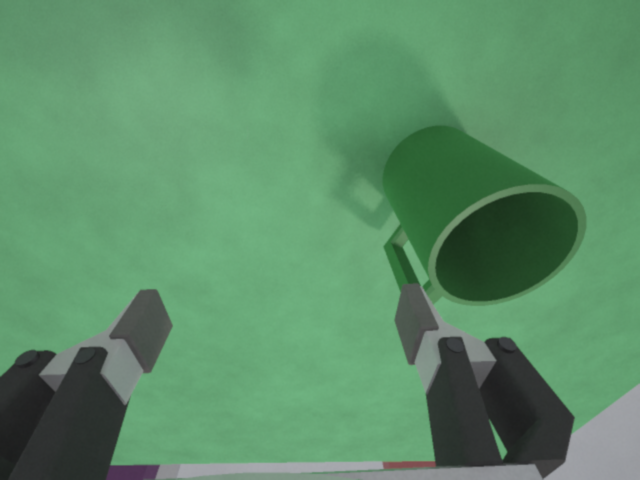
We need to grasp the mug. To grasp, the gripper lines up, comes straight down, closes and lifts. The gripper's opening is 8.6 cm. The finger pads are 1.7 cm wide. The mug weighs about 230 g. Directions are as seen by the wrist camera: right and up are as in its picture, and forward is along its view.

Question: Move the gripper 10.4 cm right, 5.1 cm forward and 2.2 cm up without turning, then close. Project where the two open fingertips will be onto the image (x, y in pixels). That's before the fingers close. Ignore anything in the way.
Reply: [406, 245] and [558, 243]

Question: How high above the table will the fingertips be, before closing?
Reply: 8.6 cm

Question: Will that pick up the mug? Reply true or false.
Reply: true
